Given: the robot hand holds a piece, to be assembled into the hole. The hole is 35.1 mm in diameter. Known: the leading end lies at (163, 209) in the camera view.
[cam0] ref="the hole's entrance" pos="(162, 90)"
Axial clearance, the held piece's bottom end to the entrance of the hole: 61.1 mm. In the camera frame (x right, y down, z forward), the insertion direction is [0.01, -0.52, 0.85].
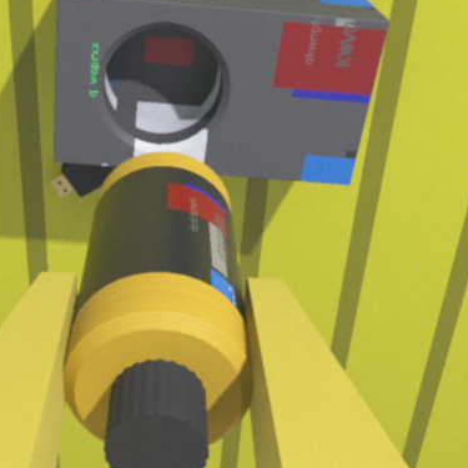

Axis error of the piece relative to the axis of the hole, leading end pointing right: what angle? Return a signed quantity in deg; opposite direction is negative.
1.4
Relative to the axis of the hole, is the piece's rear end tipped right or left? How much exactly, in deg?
Left, 1.4°
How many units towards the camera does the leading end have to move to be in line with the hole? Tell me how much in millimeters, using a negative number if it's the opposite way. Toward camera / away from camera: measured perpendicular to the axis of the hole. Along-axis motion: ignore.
7
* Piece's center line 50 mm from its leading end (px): (159, 347)
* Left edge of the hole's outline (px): (102, 92)
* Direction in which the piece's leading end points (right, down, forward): [0.04, -0.53, 0.85]
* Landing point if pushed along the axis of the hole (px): (160, 113)
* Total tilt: 1.5°
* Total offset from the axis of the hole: 7 mm
